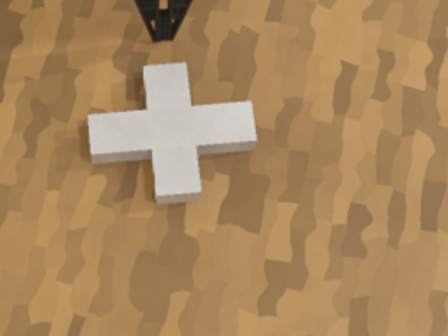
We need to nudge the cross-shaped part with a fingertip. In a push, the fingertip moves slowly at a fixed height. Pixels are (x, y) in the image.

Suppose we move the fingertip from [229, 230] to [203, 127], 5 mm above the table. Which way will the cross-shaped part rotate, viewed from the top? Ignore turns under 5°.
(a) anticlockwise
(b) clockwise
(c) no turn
a
